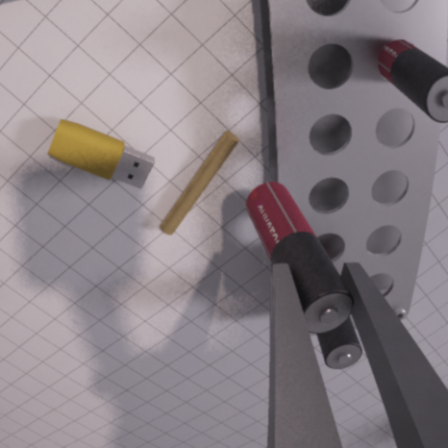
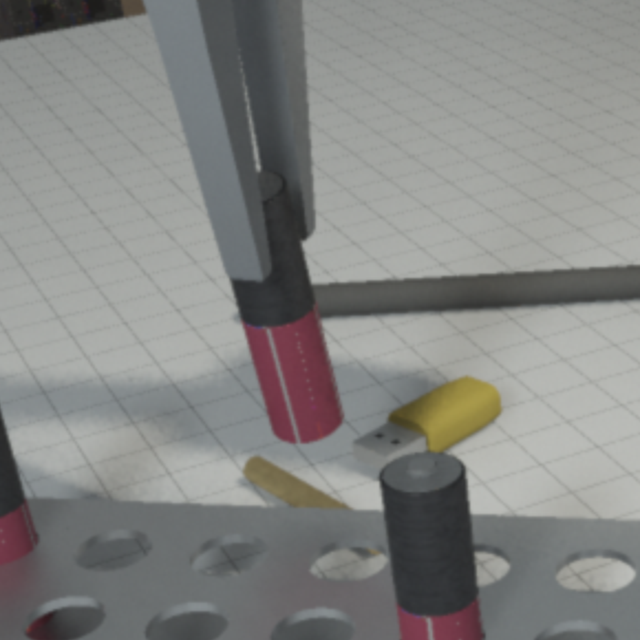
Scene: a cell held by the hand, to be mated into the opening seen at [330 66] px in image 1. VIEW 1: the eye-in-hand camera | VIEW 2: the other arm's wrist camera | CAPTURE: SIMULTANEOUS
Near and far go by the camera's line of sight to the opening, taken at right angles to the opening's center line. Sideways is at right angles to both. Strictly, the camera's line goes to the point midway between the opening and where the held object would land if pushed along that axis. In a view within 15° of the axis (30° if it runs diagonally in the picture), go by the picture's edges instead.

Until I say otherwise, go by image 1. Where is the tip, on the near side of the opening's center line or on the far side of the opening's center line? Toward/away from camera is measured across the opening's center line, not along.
Far side
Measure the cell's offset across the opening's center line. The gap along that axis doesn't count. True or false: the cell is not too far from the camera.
False
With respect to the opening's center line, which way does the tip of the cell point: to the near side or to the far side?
Near side
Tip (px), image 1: (267, 201)
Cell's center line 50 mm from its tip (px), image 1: (327, 313)
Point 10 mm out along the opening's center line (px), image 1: (340, 76)
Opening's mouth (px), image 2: (470, 565)
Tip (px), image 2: (308, 423)
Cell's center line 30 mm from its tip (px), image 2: (272, 288)
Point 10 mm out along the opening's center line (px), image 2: (465, 519)
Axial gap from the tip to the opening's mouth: 15 mm
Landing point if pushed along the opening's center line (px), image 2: (319, 491)
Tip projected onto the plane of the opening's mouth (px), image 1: (259, 177)
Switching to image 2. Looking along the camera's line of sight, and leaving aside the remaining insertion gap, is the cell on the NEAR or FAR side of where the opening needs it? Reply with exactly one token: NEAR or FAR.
FAR
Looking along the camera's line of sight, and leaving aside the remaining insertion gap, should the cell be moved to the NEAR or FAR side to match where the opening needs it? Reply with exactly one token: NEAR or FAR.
NEAR
